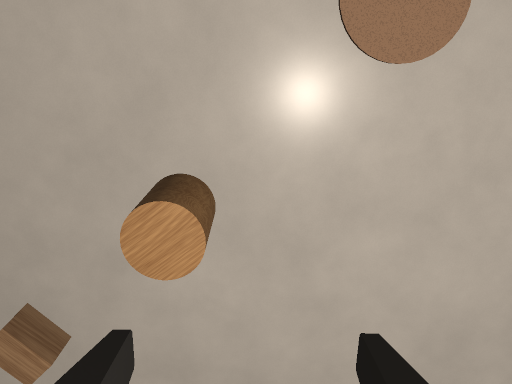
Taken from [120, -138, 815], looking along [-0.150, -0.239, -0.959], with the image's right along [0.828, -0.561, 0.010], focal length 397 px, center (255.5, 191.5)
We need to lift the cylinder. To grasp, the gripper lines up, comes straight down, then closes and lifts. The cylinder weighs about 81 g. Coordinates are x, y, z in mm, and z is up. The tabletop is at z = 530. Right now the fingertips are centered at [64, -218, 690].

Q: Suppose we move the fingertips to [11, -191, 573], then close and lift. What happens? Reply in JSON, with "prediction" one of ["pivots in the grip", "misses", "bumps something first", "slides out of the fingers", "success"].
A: {"prediction": "success"}

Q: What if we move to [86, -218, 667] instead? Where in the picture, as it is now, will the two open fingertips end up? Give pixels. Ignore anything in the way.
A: [190, 285] and [388, 289]

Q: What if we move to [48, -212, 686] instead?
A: [95, 349] and [312, 352]
